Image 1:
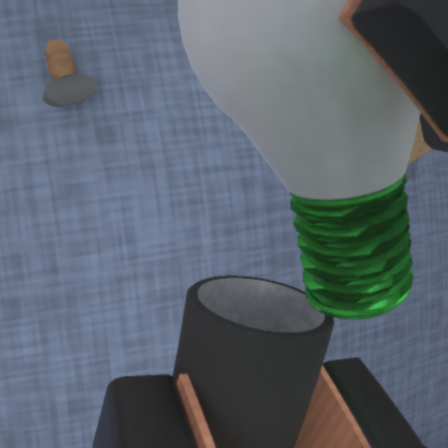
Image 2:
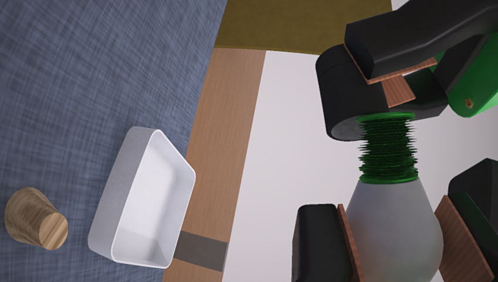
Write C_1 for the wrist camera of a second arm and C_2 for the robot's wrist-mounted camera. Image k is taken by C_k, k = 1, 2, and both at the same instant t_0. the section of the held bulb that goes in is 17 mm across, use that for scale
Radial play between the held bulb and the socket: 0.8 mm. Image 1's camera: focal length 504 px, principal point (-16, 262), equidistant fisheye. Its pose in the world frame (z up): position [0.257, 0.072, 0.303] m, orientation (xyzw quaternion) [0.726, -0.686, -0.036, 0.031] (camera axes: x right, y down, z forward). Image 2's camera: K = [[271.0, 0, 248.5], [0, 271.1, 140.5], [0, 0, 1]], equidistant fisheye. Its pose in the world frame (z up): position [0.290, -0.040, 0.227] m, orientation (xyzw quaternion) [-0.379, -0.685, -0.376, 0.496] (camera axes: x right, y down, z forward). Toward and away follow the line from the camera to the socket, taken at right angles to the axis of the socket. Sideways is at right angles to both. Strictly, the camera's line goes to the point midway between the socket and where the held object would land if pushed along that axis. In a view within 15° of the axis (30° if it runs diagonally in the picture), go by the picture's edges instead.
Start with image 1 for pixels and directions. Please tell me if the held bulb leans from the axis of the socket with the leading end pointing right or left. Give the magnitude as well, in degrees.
Right, 18°

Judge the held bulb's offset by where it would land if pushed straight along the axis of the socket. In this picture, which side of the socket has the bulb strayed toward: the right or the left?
It has strayed toward the right.
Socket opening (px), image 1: (261, 302)
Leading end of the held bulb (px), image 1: (358, 288)
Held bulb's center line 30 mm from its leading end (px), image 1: (323, 73)
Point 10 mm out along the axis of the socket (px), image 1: (274, 231)
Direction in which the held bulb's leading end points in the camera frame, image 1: [0.38, 0.88, 0.29]
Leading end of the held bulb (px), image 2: (385, 114)
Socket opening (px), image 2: (359, 128)
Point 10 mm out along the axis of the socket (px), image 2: (365, 158)
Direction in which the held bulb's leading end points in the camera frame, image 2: [-0.07, -1.00, 0.01]
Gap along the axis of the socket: 3.1 mm
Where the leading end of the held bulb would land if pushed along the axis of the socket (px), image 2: (382, 104)
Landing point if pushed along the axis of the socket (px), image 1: (353, 309)
